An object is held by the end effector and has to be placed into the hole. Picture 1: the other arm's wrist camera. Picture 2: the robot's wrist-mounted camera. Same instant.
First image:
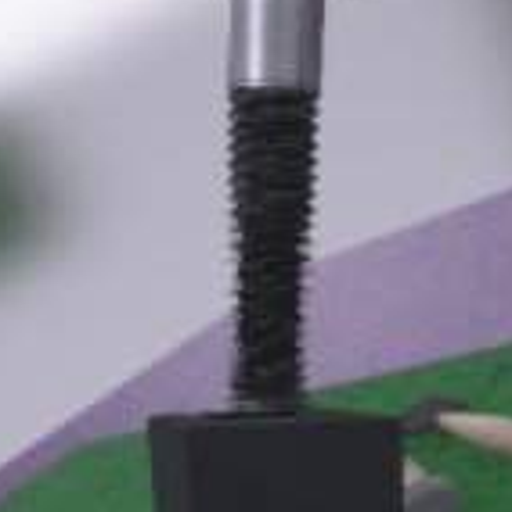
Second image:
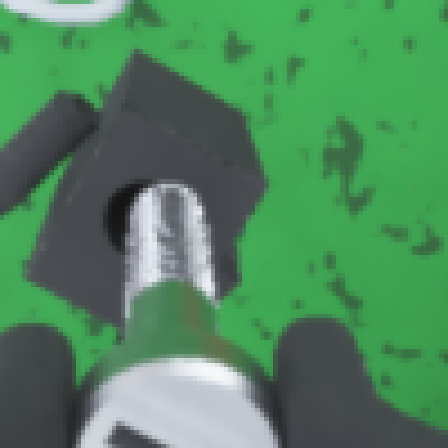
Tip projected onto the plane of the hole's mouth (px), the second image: [167, 216]
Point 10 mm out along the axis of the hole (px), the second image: [142, 242]
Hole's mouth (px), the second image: [144, 220]
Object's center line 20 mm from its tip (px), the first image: [271, 215]
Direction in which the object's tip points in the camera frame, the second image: [-0.06, -0.38, 0.92]

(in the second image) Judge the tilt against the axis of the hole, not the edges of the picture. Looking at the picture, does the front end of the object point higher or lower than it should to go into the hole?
higher

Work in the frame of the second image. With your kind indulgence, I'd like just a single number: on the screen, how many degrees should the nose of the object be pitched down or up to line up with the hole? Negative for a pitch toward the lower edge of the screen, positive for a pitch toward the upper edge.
-5.2°
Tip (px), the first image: [267, 404]
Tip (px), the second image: [167, 218]
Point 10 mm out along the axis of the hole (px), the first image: [246, 321]
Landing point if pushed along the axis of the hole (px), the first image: [267, 413]
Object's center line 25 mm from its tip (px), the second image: [171, 295]
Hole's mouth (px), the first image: [251, 415]
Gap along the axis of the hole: 1.0 mm

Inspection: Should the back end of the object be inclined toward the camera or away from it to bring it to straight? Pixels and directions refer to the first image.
The back end should be inclined 3.3° away from the camera.

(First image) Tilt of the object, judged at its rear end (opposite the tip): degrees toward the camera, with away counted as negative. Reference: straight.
3.3°
